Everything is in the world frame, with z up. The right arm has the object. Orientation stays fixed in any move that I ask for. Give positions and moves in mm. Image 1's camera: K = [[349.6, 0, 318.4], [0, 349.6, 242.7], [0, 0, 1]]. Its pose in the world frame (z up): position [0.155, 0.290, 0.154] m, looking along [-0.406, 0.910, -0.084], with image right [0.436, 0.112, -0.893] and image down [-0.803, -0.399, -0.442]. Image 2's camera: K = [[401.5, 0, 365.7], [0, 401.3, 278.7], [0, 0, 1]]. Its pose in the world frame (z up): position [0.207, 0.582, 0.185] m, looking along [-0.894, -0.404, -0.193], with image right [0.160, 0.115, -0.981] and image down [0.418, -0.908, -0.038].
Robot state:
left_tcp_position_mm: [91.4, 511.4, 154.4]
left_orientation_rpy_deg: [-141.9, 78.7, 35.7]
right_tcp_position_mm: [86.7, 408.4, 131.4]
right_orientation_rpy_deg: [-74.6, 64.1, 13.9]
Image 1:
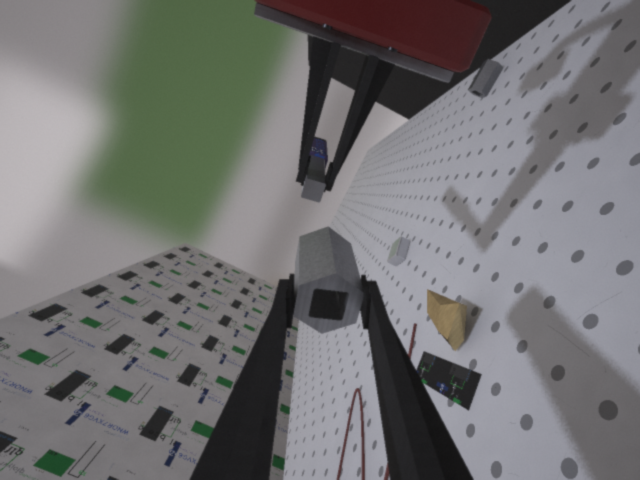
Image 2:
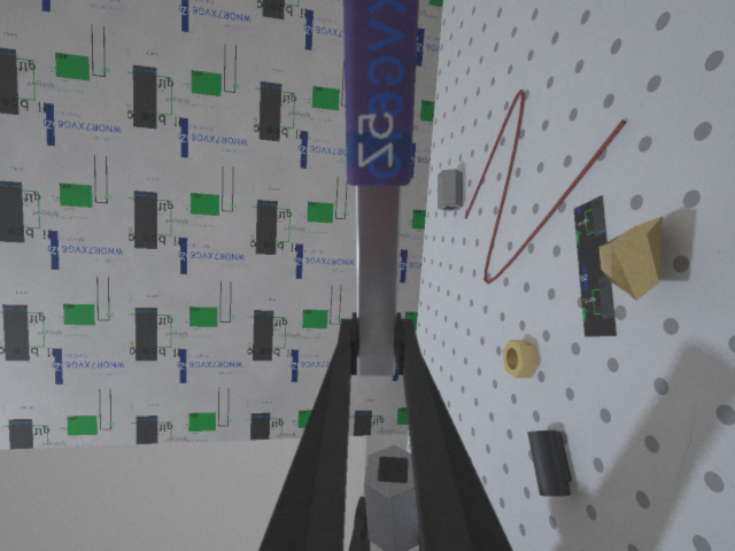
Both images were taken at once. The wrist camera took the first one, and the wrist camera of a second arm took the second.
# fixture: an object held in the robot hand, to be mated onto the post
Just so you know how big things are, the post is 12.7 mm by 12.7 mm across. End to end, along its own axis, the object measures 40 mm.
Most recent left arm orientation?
[-141.9, 78.7, 35.7]
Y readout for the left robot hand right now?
511.4
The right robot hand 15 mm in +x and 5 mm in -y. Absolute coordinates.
[101.7, 403.4, 131.4]
